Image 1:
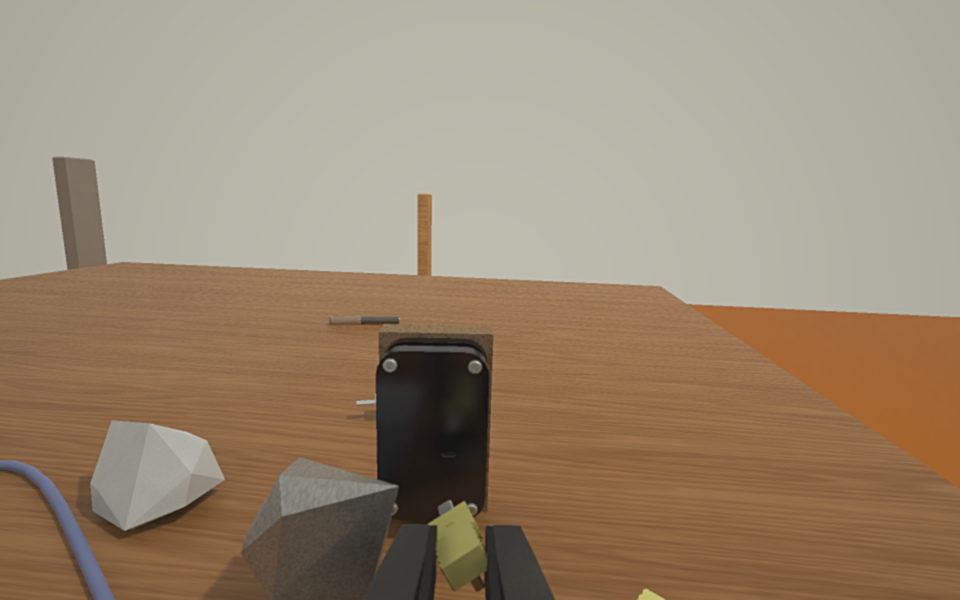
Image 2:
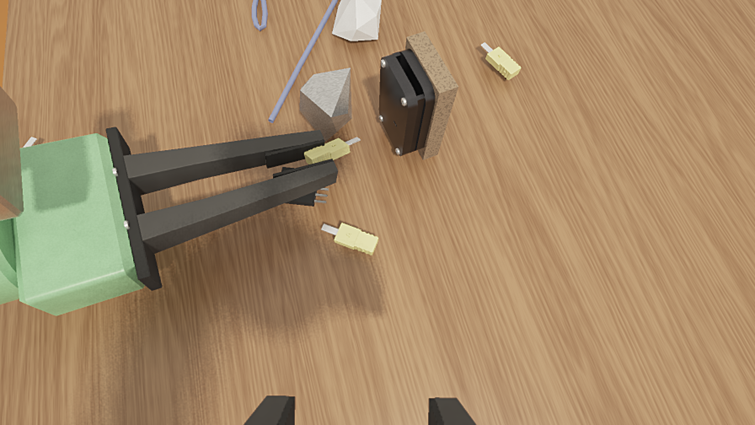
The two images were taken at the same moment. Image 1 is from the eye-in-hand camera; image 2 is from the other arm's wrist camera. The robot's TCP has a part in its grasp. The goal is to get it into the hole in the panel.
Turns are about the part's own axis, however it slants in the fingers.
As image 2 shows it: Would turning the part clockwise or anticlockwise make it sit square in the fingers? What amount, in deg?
29° clockwise
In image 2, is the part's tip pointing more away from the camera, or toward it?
Away
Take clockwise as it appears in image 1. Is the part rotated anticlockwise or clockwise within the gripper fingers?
Anticlockwise
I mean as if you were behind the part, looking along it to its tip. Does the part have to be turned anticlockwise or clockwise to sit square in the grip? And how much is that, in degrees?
29° clockwise
